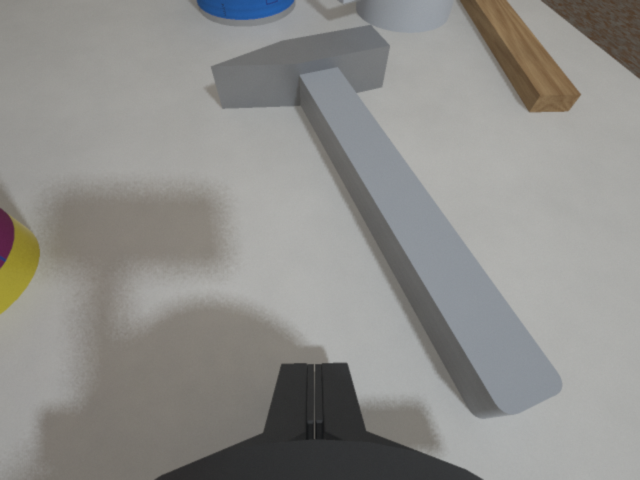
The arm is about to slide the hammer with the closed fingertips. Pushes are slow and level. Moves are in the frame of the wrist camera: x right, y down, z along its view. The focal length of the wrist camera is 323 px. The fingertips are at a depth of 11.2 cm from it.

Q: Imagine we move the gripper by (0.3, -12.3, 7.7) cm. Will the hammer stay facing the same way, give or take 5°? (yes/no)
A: no
